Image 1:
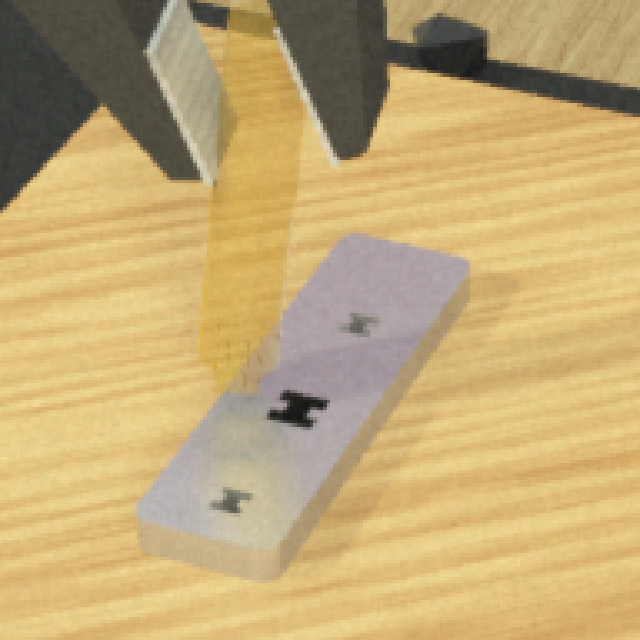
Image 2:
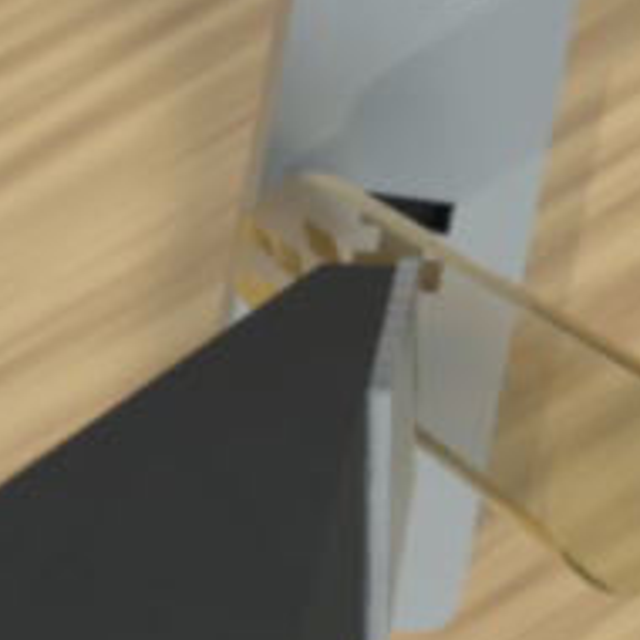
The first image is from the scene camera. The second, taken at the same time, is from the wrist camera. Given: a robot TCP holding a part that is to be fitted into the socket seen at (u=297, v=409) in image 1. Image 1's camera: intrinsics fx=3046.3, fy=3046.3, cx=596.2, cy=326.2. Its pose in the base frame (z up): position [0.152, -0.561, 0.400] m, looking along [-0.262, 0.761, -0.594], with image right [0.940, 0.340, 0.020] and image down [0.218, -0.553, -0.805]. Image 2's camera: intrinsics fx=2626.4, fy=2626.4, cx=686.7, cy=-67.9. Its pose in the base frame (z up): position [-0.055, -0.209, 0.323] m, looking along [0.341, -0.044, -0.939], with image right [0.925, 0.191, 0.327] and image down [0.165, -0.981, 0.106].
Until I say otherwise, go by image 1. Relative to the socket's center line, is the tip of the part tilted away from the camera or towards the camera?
Away
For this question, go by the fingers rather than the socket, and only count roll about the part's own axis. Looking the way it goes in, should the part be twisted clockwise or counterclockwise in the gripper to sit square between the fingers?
It should be twisted clockwise in the gripper.
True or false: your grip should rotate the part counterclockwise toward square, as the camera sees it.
False
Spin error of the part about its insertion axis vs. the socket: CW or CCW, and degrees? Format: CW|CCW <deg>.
CCW 25
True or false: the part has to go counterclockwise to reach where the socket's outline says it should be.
False.
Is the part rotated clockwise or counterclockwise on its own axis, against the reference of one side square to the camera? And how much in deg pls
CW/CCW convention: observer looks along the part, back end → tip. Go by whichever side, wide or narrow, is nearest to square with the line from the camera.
Can't tell exactly from this view: probably between 18° clockwise and 11° counterclockwise. A closer look or another angle would help.
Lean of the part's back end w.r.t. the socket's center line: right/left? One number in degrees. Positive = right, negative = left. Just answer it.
7
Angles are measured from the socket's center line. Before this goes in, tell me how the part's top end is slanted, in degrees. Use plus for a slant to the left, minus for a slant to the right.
-7°
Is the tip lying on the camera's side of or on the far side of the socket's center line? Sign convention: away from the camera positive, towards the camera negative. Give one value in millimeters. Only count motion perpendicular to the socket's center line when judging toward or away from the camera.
4
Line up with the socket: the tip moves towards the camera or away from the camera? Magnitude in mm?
Towards, 4 mm
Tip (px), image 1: [235, 380]
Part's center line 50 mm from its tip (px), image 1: [263, 98]
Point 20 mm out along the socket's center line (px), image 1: [292, 298]
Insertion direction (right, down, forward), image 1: [-0.02, 0.80, 0.59]
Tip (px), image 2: [287, 239]
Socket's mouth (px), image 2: [401, 242]
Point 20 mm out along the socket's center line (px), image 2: [465, 304]
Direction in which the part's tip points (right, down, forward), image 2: [-0.45, -0.11, 0.89]
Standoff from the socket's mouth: 3 mm
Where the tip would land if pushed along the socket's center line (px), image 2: [280, 231]
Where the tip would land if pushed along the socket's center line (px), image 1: [236, 395]
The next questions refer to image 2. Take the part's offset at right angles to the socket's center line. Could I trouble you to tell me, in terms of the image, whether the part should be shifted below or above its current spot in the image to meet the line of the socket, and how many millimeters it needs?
Below, 2 mm
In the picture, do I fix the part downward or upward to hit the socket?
Fix it downward in the picture.
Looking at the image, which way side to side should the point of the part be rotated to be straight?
Right
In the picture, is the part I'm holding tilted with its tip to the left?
Yes
